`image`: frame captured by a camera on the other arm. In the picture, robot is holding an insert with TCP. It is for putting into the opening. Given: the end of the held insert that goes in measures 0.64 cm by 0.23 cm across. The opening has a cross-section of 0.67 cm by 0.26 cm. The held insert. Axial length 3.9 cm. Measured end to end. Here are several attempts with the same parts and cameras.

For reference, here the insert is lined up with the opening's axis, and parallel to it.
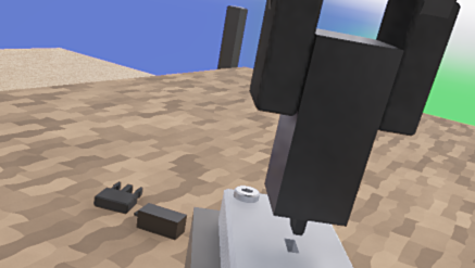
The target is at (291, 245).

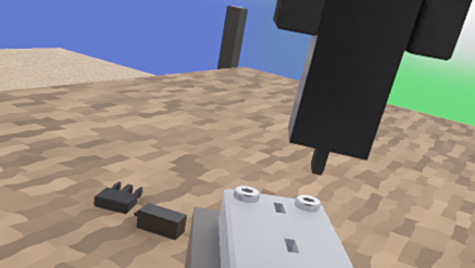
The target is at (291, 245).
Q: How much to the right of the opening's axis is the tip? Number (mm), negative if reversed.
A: 0.8

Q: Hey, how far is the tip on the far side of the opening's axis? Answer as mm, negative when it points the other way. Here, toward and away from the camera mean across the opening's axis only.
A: 1.5

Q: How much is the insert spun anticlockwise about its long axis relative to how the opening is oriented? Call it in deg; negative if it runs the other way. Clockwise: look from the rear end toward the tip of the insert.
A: -8

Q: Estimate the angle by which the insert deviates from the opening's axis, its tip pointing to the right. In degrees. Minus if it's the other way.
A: -1
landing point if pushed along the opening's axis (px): (295, 243)
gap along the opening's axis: 17.3 mm

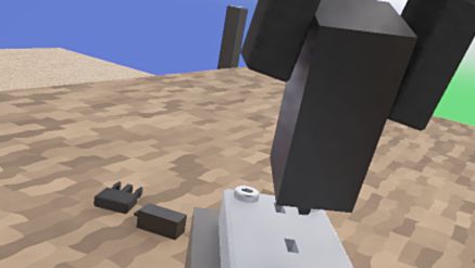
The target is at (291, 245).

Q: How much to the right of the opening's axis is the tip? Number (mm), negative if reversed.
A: 0.0

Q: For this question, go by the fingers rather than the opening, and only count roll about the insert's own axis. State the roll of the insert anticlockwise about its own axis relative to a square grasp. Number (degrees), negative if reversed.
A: 3

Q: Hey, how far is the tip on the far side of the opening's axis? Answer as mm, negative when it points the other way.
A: 0.1

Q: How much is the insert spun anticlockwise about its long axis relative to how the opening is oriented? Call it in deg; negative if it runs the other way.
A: 0
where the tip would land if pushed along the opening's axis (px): (291, 245)
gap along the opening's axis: 9.2 mm

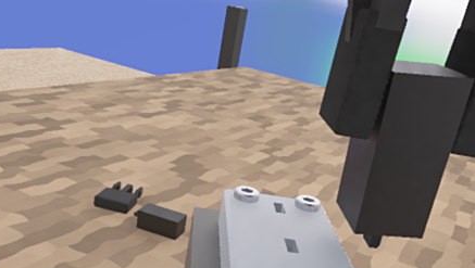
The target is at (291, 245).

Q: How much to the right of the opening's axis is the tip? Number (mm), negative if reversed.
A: 16.6

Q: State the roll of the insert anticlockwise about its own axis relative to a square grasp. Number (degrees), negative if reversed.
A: 0

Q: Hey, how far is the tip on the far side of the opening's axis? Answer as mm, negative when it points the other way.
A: 12.6

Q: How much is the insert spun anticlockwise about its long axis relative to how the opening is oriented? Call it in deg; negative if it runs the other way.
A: 0

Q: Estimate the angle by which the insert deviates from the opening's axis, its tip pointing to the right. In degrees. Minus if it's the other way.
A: 4
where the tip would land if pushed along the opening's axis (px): (369, 245)
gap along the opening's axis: 0.6 mm

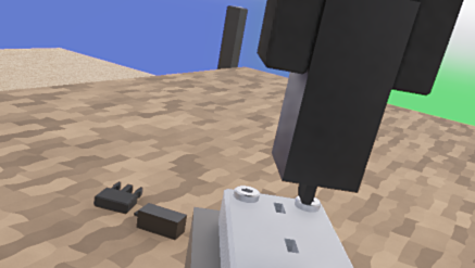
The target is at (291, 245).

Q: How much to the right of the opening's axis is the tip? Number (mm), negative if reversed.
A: 0.0

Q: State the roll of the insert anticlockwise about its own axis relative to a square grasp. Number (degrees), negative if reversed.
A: 0

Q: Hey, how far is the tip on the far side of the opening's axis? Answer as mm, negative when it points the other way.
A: -0.1

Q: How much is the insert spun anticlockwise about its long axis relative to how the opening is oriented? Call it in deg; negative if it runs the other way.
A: 0

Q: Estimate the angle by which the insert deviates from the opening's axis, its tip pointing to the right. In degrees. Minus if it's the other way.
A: 0
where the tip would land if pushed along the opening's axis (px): (291, 245)
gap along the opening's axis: 11.1 mm
